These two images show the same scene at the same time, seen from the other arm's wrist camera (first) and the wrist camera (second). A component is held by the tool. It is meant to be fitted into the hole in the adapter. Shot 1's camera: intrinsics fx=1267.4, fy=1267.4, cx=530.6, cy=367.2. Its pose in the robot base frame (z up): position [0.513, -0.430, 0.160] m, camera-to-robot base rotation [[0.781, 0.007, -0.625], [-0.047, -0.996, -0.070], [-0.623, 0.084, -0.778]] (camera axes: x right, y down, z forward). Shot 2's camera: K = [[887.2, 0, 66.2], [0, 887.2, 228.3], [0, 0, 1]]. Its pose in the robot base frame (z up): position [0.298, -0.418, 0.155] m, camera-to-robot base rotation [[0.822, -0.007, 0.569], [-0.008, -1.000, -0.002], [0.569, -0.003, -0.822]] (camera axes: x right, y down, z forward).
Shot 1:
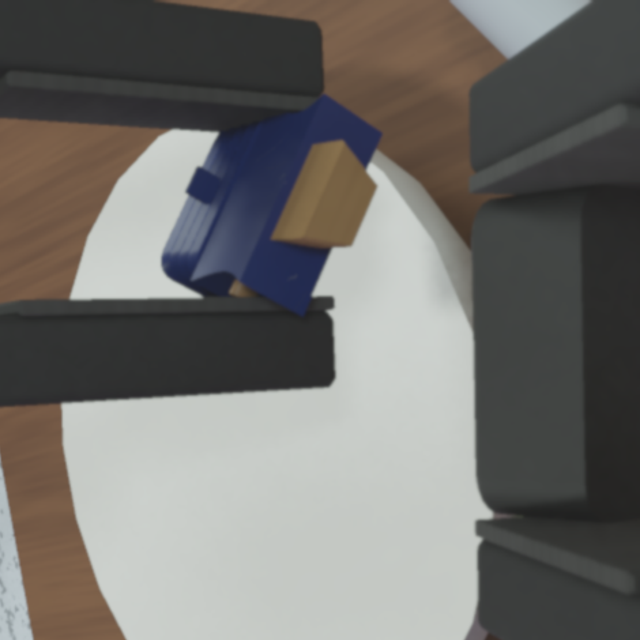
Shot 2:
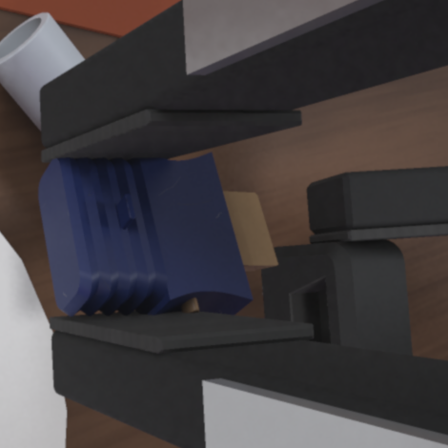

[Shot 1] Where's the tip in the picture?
(345,202)
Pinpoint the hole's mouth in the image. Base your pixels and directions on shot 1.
(511,323)
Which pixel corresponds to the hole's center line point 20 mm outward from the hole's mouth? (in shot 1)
(387,329)
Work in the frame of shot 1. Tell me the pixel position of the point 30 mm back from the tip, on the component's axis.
(231,211)
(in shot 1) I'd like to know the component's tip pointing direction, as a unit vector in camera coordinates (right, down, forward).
[0.63, 0.06, -0.78]
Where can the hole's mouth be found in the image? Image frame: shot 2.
(309,320)
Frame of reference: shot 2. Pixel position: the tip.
(257,238)
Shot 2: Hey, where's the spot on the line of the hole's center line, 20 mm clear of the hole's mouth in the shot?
(226,331)
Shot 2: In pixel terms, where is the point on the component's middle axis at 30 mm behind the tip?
(83,233)
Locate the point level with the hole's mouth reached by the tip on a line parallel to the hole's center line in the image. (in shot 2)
(336,234)
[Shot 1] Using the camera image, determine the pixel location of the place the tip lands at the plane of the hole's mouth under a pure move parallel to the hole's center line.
(463,185)
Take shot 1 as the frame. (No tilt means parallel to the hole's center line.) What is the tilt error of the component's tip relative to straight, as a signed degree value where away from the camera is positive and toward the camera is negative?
-12°
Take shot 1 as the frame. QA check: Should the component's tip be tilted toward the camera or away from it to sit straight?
The tip should be tilted 12° away from the camera.
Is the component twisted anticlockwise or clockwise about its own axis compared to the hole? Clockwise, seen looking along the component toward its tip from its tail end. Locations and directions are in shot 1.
Anticlockwise
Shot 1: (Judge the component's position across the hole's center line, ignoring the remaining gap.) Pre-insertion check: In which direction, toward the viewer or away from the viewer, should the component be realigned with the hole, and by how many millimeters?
Away from the viewer, 5.6 mm
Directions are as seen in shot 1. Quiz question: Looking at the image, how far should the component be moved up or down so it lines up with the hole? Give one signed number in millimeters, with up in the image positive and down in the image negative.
-15.5 mm
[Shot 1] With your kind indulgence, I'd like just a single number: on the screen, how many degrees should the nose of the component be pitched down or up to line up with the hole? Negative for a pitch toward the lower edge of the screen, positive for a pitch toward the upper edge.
+3°
